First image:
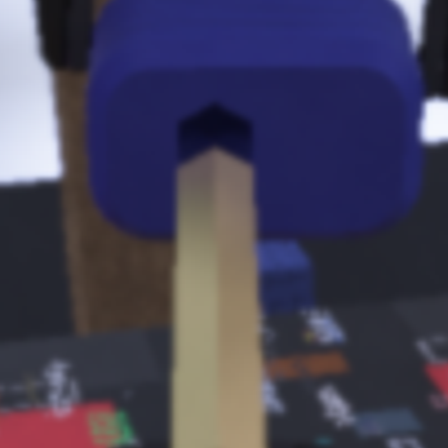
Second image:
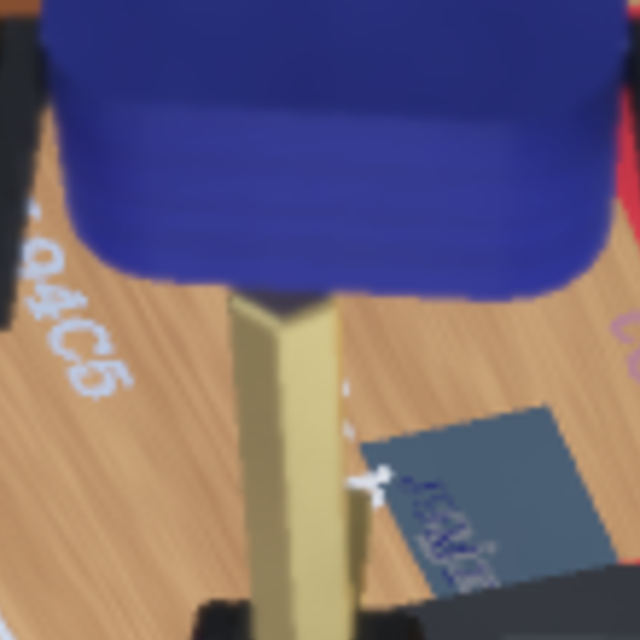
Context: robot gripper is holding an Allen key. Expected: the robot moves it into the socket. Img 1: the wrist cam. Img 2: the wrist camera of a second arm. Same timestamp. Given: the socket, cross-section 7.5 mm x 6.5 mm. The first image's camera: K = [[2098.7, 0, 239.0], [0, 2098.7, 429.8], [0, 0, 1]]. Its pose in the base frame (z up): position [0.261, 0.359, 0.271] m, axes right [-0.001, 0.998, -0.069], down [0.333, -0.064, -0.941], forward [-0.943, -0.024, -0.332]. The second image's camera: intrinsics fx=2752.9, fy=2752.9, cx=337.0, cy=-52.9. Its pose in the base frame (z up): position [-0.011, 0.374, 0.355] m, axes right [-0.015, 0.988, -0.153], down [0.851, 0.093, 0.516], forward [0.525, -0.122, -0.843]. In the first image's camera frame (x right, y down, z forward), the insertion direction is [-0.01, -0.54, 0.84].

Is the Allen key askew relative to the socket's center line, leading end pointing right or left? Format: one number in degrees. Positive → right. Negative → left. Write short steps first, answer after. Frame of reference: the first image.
Leading end at (215, 184)
30 mm back along its center line: (217, 370)
If it were straight, that would be at (217, 370)
The difference has a component of 0.0 px left
At about 13.9 px/mm, that's 0.0 / 13.9 = 0.0 mm
Its rear end leans asin(0.0 / 30) = 0° that way
Answer: 0

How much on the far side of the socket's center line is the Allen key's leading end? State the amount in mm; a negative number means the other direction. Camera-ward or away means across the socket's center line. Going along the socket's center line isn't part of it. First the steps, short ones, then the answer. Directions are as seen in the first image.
The first image: leading end at (215, 184), socket at (215, 141)
The second image: leading end at (283, 276), socket at (278, 183)
Let g be the gap along the axis, d the offset away from the first image's camera, and s the offset to the right in the first image
s ≈ 0.0 mm
In the first image it looks 3.6 mm out along the axis: 0.43 g + 0.9 d = 3.6
In the second image it looks 5.4 mm out along the axis: 0.64 g - 0.76 d + 0.11 s = 5.4
Solving: g = 8.4 mm, d = 0.0 mm
Answer: 0.0

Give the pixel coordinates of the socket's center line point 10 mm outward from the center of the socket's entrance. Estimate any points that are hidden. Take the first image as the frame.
(215, 193)

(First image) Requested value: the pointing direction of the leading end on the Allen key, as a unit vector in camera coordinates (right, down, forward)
[-0.01, -0.54, 0.84]

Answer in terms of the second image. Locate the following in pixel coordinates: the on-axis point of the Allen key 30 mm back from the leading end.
(299, 562)

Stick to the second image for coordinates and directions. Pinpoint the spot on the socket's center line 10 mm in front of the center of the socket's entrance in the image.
(284, 294)

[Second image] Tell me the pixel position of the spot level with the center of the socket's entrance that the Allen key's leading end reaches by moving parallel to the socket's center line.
(278, 183)

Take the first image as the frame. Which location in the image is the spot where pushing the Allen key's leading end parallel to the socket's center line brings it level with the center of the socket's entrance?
(215, 141)
